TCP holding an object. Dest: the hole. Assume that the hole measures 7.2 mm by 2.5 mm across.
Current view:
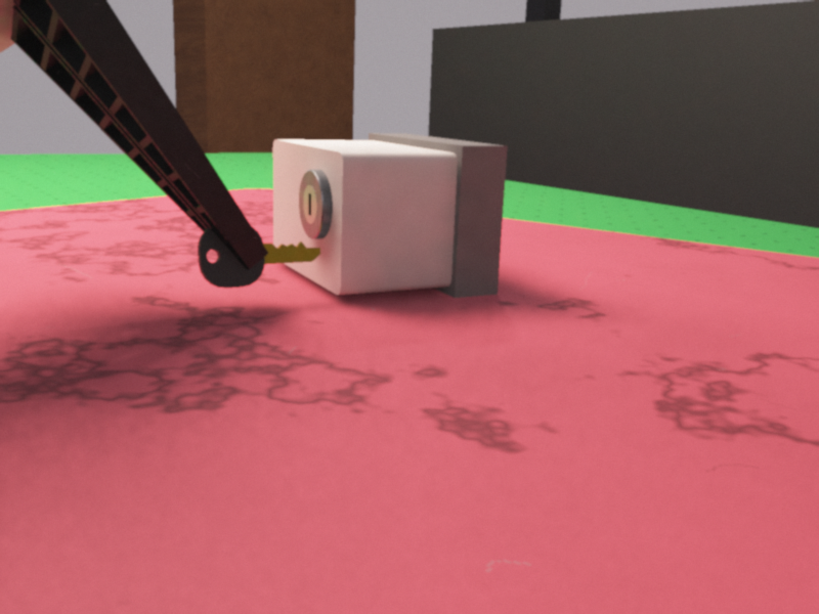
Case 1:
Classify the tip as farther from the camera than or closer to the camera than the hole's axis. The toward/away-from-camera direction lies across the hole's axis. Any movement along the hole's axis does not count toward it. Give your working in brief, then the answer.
Tip at (319, 250), hole at (310, 204)
Gap along the axis ≈ 0.1 mm
Pushed straight in, it lands at (319, 250)
Its miss has a component of 7.6 px closer to the camera
Scale that way ≈ 1.07 px/mm
Offset = 7.6 / 1.07 = 7.1 mm
Answer: Closer
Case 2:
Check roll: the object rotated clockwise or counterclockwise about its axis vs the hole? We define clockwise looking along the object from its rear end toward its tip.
Counterclockwise
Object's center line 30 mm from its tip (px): (227, 255)
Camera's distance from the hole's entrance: 27.8 cm
